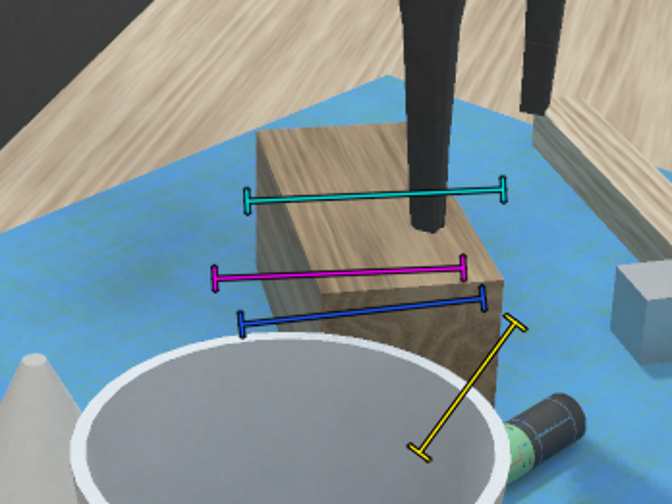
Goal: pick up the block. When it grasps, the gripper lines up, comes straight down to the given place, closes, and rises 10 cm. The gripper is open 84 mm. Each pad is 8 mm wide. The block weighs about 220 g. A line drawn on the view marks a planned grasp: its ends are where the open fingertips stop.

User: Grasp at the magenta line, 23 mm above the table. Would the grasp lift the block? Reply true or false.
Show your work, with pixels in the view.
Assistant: Open fingertips: [214, 278] and [463, 268]
Way in: clear.
The fingers overlap it by 30 mm from their tips.
Width at the pads: 55 mm
Once gripped, the pads press on it head-on.
Weight: about 220 g
Center of mass: [367, 271], 6 mm horizontally from the middle of where it's gripped
The pads can hold that.
Answer: true
